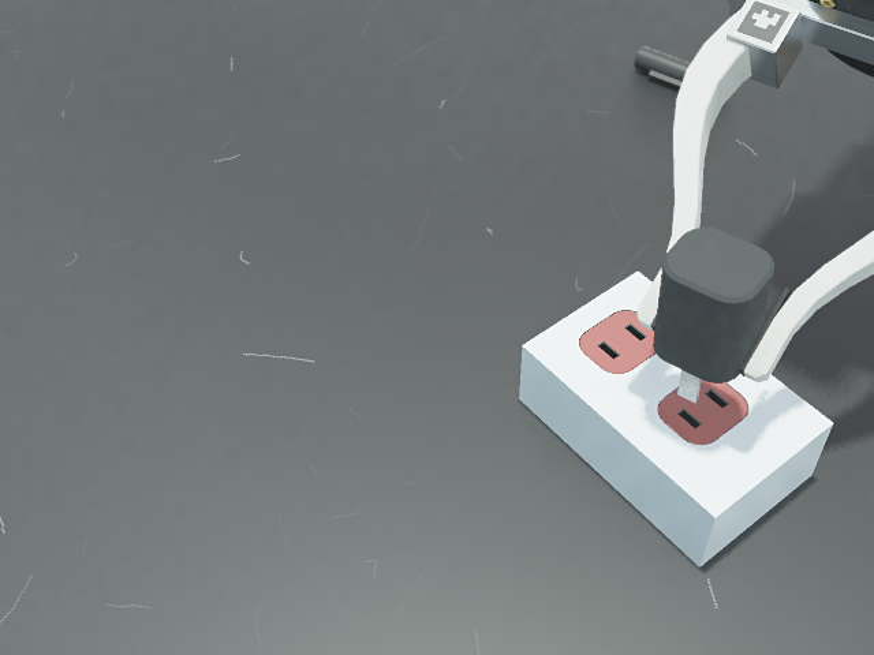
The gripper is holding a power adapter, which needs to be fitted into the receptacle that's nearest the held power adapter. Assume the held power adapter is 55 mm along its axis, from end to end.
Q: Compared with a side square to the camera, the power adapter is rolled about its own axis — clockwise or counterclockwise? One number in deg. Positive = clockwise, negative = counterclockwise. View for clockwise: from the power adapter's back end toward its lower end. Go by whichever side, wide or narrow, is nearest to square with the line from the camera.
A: 21.2
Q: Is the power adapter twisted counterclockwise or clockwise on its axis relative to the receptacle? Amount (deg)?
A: counterclockwise, 14.2°
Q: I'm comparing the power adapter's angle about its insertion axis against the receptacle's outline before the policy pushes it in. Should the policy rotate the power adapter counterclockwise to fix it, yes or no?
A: No.
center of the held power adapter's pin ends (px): [697, 385]
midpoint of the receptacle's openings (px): [703, 408]
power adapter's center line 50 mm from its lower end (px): [716, 273]
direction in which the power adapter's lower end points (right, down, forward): [0.06, 0.67, 0.74]
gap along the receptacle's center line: 11.0 mm
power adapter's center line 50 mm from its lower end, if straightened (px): [725, 275]
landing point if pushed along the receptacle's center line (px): [692, 405]
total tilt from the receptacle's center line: 2.7°
